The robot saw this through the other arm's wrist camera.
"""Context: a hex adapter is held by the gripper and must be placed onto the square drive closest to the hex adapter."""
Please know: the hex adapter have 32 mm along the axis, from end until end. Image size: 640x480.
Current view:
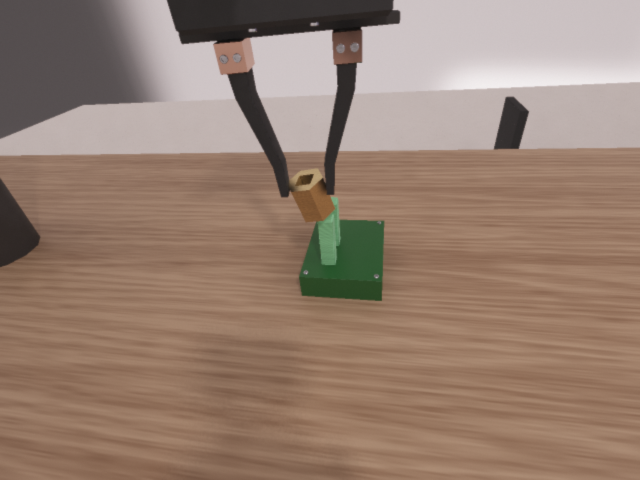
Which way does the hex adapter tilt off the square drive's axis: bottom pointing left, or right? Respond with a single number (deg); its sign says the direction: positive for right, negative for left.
15

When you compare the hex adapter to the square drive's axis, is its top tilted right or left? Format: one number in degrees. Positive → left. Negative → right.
15

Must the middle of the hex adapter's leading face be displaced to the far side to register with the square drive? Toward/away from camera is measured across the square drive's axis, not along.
Yes

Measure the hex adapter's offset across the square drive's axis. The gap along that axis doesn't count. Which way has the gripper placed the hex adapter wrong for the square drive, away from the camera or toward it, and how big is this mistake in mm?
Toward the camera, 3.6 mm.

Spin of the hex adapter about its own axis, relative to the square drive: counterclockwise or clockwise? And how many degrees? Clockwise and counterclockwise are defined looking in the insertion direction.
Clockwise, 6°

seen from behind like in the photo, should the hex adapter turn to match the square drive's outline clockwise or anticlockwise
anticlockwise

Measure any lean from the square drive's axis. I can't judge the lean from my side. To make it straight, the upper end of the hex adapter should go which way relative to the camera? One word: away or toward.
away

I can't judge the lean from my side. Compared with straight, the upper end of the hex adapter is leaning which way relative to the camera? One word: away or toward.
toward

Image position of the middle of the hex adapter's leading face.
(318, 210)

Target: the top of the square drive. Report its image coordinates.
(325, 217)

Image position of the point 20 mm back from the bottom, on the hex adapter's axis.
(310, 192)

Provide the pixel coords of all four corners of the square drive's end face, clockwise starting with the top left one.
(320, 213), (332, 213), (331, 220), (318, 220)

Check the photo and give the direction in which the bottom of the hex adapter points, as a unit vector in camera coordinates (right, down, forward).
[0.32, 0.68, 0.66]

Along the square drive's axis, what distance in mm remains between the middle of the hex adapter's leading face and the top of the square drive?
9.2 mm

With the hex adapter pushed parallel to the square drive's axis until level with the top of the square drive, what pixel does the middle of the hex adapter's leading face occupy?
(319, 220)

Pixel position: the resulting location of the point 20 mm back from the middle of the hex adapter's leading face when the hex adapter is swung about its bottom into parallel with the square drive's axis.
(316, 189)
